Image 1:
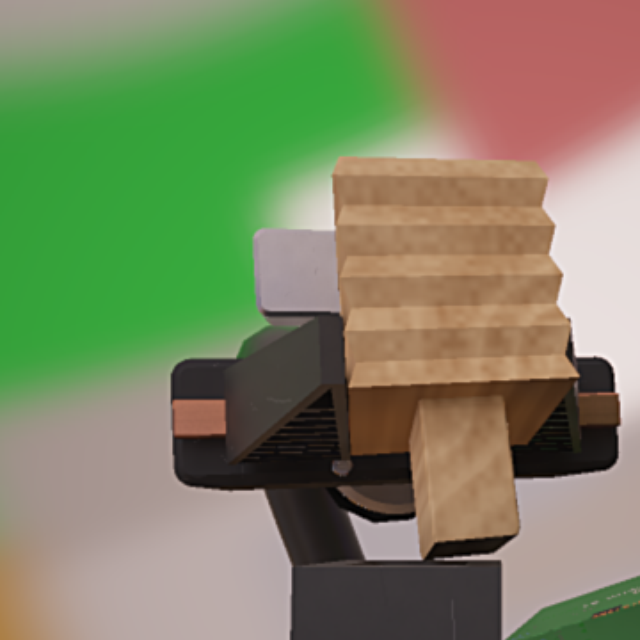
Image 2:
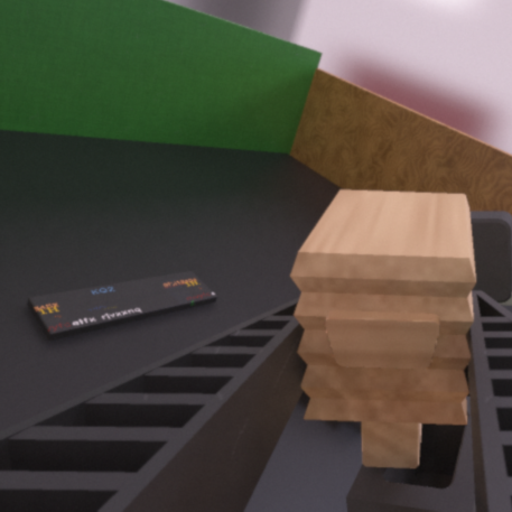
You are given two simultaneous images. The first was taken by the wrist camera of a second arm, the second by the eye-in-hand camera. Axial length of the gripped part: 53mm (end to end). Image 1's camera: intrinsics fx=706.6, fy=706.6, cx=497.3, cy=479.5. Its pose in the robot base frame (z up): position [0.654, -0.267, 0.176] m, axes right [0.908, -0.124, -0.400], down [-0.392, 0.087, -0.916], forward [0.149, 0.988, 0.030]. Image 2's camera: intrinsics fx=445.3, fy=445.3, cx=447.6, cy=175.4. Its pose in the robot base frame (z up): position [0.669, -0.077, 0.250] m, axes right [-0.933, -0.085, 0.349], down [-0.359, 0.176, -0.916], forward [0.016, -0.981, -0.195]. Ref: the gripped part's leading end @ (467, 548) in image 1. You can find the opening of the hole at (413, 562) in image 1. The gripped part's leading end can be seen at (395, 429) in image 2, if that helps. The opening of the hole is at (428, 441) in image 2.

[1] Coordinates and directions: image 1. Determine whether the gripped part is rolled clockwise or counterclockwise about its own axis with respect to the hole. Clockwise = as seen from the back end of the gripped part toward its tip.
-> counterclockwise
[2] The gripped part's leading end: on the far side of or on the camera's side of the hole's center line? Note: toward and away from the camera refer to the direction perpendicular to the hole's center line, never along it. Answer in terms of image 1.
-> camera's side
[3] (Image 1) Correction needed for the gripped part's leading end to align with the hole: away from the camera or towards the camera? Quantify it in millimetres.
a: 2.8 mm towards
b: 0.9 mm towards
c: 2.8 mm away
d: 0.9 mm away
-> d
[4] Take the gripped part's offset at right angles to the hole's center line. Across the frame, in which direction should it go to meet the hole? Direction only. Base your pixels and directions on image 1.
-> left
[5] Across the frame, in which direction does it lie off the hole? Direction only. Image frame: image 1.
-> right
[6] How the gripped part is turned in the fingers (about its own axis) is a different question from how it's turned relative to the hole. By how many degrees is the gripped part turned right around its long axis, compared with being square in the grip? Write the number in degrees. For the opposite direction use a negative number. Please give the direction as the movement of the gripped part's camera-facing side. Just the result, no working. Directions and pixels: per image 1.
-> 0
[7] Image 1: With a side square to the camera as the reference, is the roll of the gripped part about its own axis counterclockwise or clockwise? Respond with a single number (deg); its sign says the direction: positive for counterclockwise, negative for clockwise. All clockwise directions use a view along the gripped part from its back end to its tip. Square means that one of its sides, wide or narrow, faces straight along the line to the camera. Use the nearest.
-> 9
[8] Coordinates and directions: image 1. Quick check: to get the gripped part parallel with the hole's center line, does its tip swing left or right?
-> left
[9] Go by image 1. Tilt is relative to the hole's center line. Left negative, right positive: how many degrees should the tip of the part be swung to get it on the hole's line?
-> -6°
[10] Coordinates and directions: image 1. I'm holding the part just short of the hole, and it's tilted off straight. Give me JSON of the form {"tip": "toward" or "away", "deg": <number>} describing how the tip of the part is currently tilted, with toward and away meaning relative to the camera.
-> {"tip": "toward", "deg": 8}
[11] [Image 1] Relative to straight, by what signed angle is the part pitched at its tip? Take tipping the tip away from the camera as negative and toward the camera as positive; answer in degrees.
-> +8°
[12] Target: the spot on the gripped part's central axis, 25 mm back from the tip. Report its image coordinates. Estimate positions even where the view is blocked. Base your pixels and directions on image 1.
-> (448, 384)
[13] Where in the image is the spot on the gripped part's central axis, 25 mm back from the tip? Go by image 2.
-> (395, 339)
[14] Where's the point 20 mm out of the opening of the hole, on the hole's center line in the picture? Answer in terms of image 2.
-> (422, 361)
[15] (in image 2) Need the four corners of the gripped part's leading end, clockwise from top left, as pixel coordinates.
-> (378, 396), (422, 398), (417, 468), (364, 466)
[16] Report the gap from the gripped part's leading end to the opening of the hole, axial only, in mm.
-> 2.1
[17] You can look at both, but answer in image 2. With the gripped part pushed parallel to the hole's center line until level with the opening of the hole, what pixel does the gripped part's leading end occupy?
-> (396, 437)
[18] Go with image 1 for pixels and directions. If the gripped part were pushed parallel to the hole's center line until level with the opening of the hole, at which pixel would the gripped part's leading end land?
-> (467, 562)
